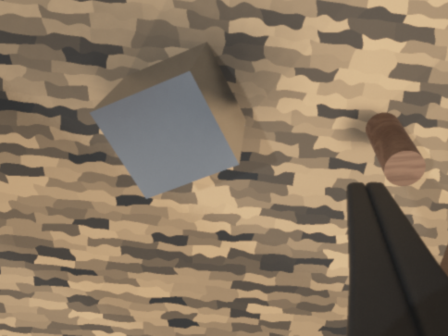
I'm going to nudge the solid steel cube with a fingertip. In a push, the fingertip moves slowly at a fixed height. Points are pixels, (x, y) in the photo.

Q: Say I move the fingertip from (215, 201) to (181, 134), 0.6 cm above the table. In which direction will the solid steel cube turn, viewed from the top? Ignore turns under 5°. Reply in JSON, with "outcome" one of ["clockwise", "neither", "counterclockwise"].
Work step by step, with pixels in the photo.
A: In the photo, it goes mostly up.
The center of mass is at (178, 116). Projected to the push's height, it's at (185, 102).
The push's line passes left of the center of mass.
Pushing up, left of the center of mass, turns it clockwise.
Answer: {"outcome": "clockwise"}
